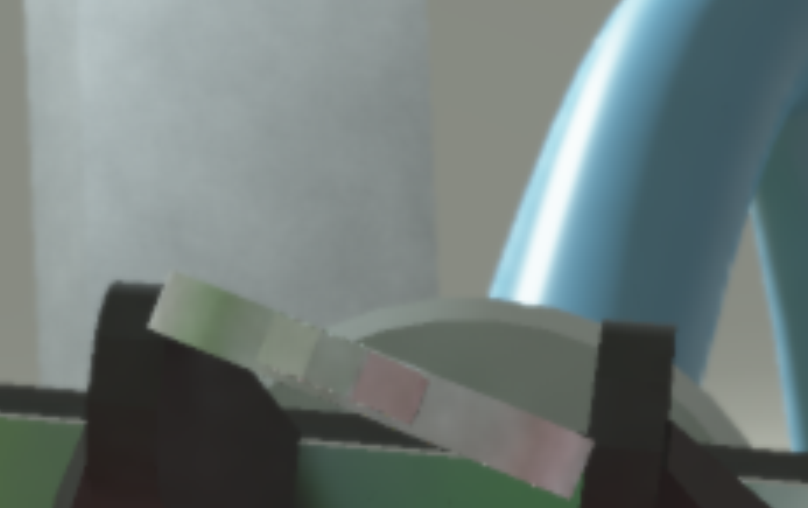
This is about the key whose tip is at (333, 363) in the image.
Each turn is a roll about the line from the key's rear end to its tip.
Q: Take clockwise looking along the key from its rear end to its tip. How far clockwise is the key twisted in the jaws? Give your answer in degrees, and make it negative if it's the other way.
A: -17

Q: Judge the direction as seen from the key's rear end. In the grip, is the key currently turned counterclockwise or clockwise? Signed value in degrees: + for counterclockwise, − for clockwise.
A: 17

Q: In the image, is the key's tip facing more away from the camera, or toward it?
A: Toward
